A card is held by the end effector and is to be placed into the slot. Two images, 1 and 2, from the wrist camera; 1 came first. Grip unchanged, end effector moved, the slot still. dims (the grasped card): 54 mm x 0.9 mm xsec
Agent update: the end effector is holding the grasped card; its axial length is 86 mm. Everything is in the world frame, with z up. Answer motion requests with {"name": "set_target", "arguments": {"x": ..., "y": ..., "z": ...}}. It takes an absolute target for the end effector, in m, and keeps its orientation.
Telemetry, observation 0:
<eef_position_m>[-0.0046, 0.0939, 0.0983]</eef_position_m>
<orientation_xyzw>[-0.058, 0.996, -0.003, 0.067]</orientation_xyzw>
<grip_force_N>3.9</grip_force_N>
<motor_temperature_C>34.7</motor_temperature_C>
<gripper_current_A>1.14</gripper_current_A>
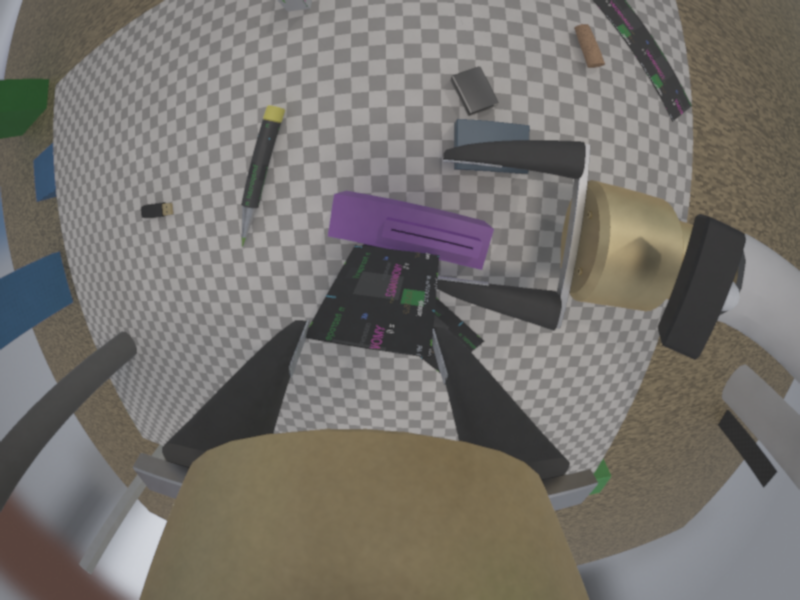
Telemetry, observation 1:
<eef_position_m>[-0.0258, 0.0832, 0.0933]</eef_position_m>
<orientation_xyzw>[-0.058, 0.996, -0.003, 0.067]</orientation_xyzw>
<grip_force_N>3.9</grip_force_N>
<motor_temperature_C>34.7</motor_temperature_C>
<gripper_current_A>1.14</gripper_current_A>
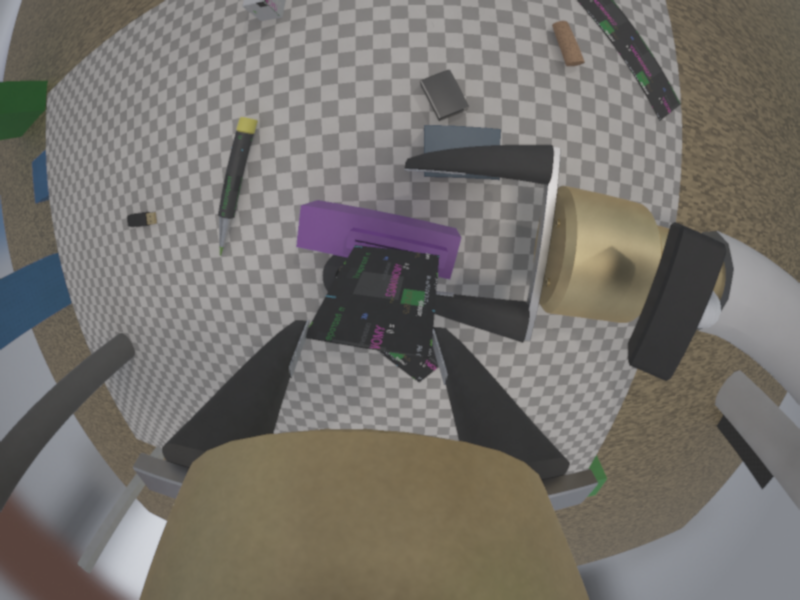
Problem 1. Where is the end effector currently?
[-0.0258, 0.0832, 0.0933]
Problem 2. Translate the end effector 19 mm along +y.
{"name": "set_target", "arguments": {"x": -0.0258, "y": 0.1022, "z": 0.0933}}
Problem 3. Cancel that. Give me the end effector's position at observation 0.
[-0.0046, 0.0939, 0.0983]
